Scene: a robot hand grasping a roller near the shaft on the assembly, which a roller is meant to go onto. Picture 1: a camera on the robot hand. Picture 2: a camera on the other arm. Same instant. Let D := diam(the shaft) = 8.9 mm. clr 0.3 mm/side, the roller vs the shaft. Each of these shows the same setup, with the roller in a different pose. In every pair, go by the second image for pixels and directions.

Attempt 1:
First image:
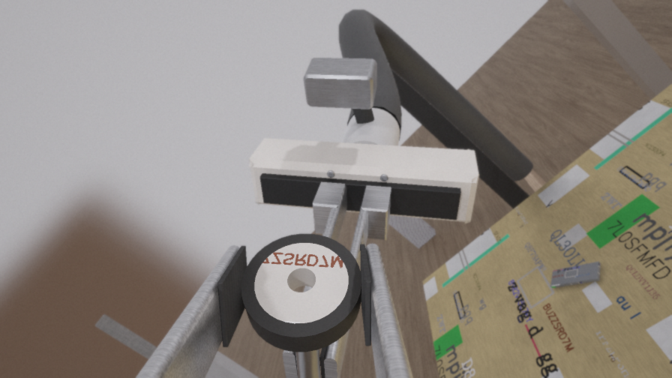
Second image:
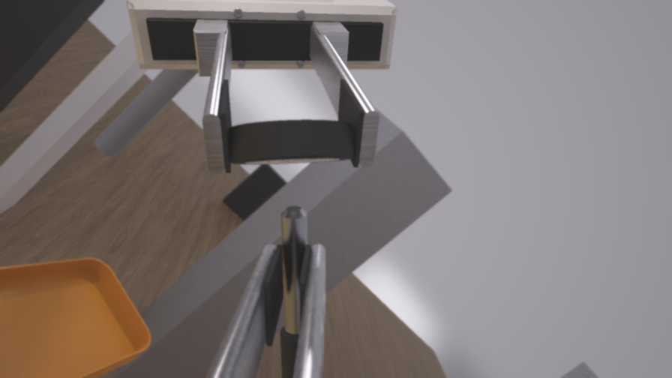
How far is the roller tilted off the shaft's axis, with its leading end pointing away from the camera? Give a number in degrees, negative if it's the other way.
-18
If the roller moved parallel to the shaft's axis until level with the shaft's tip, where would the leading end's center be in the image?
(293, 208)

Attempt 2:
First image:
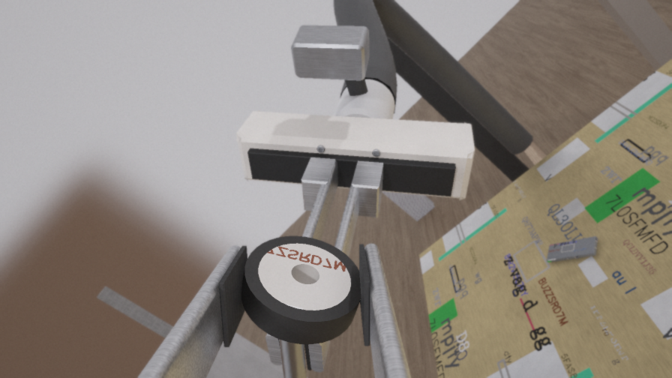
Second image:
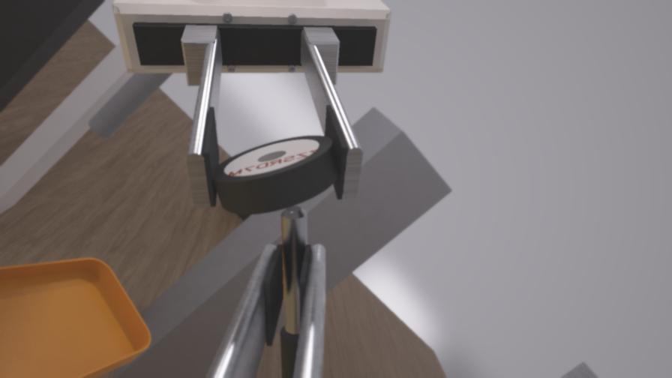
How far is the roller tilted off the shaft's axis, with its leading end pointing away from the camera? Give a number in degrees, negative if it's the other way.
0
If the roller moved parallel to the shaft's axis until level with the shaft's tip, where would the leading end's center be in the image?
(282, 210)
